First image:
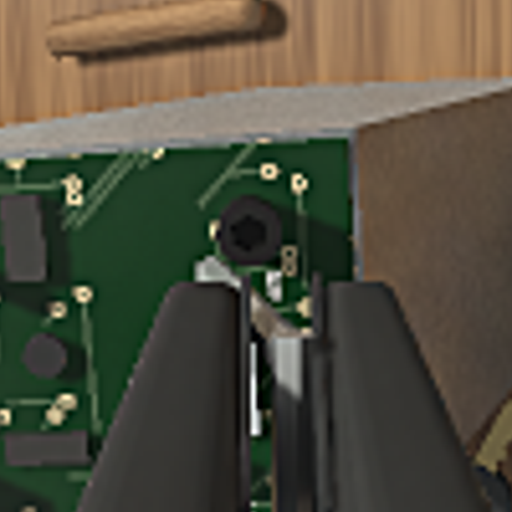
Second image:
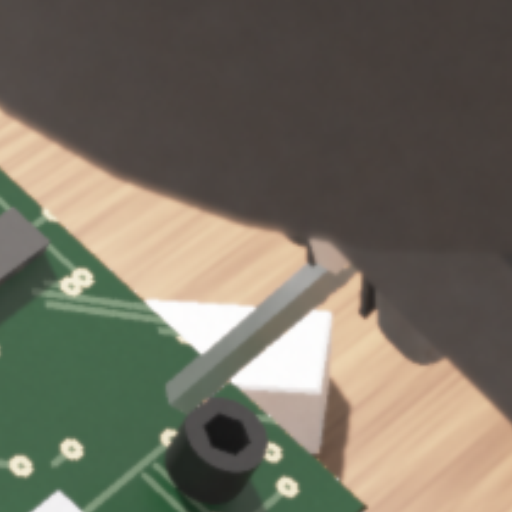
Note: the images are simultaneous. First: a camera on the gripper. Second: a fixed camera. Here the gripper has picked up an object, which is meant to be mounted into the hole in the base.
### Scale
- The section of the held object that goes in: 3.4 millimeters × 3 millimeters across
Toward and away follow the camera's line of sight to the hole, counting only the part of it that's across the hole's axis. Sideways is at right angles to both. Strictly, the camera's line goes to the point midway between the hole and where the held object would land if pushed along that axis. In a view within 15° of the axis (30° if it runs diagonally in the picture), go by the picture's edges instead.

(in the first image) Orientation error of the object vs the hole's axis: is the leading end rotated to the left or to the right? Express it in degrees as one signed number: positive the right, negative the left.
-11.5
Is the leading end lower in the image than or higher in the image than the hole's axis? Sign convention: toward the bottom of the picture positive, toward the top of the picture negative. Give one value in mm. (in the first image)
3
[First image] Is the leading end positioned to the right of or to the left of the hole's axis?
left
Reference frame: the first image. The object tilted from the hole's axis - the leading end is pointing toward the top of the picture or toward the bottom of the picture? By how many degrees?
1.4° down
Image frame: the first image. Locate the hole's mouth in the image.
[248, 234]
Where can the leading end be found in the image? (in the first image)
[211, 271]
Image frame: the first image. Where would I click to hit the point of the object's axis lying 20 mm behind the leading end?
[247, 309]
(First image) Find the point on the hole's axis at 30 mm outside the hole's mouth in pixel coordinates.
[246, 294]
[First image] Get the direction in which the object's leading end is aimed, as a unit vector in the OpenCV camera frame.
[-0.20, -0.11, 0.97]
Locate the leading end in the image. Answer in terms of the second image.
[181, 396]
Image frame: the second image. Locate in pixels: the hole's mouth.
[226, 434]
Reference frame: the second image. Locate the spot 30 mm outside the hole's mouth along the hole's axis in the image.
[371, 212]
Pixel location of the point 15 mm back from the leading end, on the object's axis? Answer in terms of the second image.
[277, 315]
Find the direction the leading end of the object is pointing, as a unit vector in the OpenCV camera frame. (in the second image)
[-0.48, 0.38, 0.79]
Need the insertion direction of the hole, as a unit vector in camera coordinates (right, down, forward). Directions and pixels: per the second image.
[-0.34, 0.52, 0.79]
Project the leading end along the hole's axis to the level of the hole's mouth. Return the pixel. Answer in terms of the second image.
[167, 419]
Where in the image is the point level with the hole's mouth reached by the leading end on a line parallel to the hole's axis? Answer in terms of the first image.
[212, 264]
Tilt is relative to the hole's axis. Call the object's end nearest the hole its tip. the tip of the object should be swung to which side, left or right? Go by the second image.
right
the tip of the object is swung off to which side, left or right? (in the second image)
left
